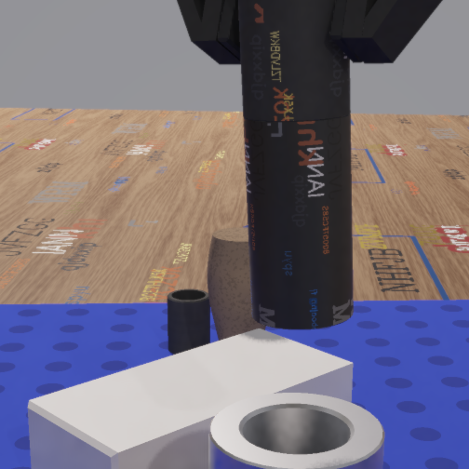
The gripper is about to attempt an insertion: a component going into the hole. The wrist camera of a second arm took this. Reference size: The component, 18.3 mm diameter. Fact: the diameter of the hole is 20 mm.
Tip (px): [302, 314]
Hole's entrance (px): [296, 427]
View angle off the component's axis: 72°
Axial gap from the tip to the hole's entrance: 22 mm
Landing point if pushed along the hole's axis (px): [299, 424]

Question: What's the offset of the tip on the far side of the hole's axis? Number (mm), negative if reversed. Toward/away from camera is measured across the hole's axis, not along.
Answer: 1

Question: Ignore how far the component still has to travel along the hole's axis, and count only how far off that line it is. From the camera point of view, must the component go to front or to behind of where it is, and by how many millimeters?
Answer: To front, 1 mm

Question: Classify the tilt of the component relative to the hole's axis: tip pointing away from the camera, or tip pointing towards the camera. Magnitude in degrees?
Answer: 1° towards

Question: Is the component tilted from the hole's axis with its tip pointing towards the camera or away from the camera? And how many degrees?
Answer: 1° towards

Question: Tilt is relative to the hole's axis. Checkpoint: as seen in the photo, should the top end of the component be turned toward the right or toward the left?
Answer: right

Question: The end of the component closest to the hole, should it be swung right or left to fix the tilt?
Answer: It should be swung left.

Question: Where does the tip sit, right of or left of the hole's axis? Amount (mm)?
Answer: 1 mm right
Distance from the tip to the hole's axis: 1 mm
